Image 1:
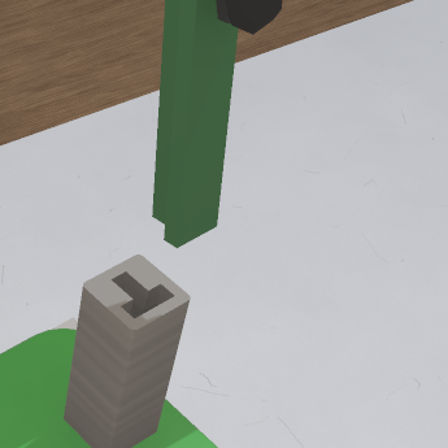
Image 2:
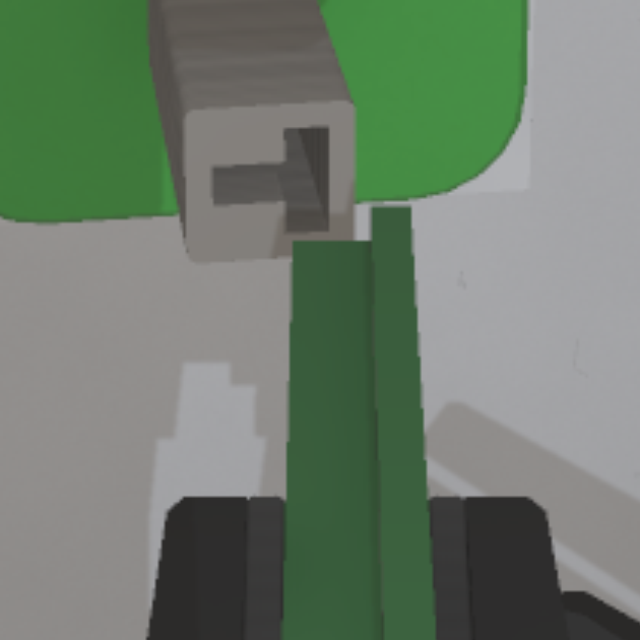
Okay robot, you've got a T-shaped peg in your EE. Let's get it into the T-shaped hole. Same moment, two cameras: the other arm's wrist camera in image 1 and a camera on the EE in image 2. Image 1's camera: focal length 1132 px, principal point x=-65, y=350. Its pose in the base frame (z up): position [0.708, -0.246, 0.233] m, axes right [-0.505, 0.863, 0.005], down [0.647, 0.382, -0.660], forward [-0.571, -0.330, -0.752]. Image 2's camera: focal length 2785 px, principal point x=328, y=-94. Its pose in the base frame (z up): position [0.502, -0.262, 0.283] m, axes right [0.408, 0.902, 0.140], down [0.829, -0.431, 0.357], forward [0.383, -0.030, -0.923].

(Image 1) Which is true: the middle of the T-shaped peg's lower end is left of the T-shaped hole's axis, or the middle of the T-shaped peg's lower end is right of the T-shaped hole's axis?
right

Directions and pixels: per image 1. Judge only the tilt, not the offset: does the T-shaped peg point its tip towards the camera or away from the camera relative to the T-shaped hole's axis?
towards

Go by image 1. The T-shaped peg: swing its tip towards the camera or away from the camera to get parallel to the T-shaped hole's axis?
away

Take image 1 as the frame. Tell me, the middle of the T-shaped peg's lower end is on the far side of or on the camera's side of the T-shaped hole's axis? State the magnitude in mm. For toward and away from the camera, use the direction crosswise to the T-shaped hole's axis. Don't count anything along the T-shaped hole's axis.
camera's side, 0.8 mm

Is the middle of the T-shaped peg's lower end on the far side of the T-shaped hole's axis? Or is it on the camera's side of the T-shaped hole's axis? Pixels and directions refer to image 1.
camera's side

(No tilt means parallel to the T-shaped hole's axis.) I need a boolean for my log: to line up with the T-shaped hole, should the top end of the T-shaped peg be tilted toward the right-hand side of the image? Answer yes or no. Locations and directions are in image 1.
yes

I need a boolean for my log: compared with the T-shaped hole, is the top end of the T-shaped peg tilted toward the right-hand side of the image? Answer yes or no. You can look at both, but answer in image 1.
no
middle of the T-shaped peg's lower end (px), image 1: x=177, y=227
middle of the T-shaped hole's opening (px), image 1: x=136, y=291
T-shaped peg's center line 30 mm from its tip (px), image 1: x=193, y=27
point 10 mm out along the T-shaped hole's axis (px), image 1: x=146, y=242
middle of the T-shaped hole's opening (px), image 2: x=270, y=182
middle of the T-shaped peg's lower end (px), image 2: x=351, y=255
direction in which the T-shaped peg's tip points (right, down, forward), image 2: [0.00, -0.36, 0.93]
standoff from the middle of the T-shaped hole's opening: 14.6 mm
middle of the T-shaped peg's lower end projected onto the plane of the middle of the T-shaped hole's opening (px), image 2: x=320, y=155
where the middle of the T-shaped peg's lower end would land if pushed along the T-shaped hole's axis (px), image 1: x=161, y=299
